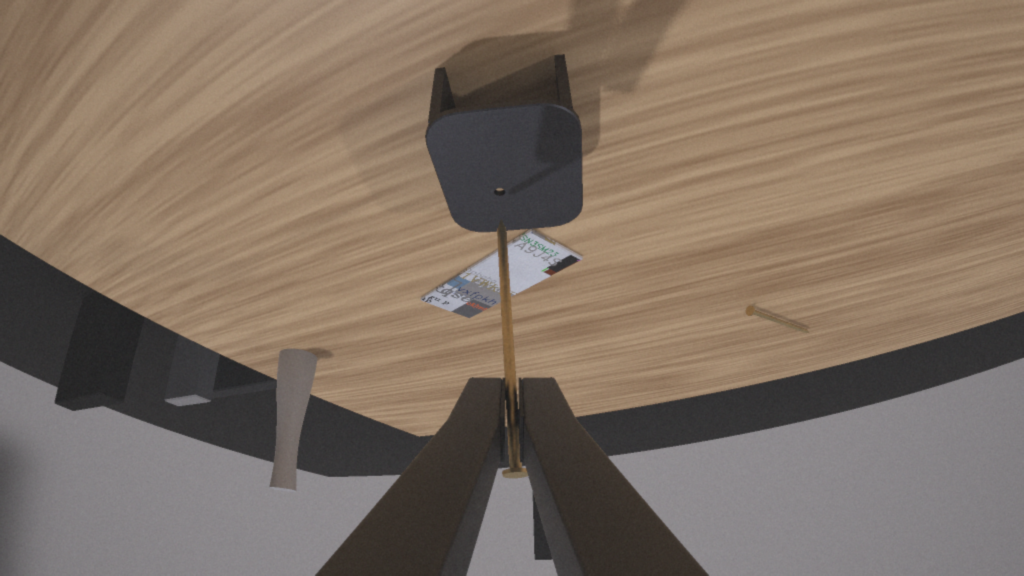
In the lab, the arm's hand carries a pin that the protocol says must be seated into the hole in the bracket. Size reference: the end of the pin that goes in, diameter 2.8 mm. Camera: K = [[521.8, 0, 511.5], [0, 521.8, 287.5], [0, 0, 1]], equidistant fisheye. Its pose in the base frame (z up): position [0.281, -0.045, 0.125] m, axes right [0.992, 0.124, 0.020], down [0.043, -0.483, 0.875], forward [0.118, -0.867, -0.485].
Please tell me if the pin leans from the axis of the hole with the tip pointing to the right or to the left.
left

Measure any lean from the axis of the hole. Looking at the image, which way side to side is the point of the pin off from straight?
Left

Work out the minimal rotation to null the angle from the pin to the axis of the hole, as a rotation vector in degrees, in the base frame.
[5, -1, 0]

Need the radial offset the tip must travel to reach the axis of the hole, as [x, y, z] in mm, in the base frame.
[-0.6, 2.5, 0.0]

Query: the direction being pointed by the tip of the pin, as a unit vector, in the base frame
[-0.02, -0.09, -1.00]

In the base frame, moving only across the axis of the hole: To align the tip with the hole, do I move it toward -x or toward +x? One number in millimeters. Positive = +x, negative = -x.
-0.6

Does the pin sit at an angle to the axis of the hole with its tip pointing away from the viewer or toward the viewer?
away
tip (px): [501, 219]
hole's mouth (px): [499, 192]
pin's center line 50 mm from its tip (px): [510, 377]
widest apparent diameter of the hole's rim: 12 px
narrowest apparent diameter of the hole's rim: 7 px
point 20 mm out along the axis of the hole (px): [500, 247]
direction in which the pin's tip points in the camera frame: [-0.06, -0.83, 0.56]
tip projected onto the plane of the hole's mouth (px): [500, 197]
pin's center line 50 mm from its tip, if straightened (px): [503, 384]
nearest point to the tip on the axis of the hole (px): [499, 214]
